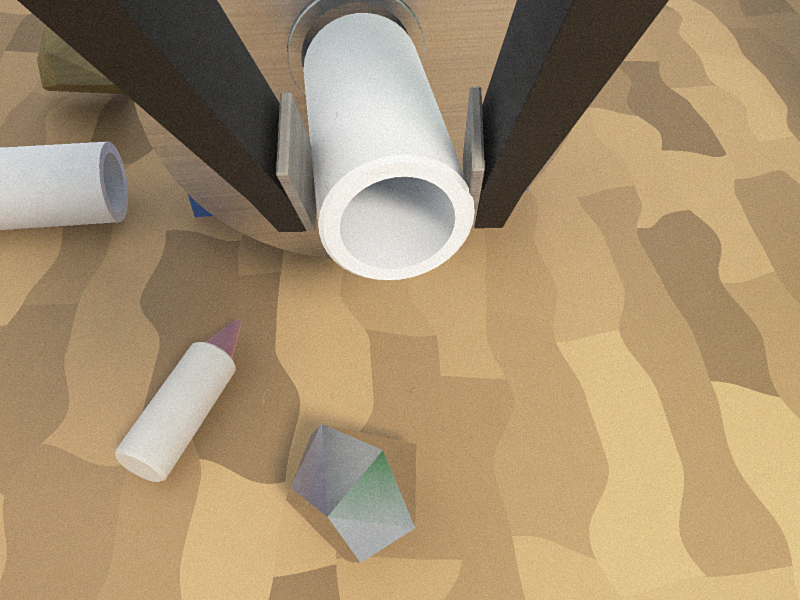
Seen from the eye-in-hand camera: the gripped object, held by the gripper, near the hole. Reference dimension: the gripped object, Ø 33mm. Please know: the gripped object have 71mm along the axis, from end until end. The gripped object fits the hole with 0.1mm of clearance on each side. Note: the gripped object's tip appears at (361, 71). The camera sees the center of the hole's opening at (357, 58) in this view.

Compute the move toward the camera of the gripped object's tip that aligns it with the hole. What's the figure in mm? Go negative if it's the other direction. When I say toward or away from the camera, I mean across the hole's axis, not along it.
-2

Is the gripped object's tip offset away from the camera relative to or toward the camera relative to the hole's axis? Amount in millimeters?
toward, 2 mm
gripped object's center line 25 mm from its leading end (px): (372, 115)

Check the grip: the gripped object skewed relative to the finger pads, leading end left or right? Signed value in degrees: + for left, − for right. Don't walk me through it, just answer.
10

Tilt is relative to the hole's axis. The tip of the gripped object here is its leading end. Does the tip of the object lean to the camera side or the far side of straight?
It leans to the far side, by 4°.
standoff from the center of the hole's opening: 11 mm
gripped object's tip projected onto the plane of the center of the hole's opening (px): (358, 52)

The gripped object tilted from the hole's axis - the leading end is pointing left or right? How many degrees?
left, 1 degree
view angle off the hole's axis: 29 degrees
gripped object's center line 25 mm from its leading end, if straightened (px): (371, 121)
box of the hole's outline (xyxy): [301, 2, 412, 106]
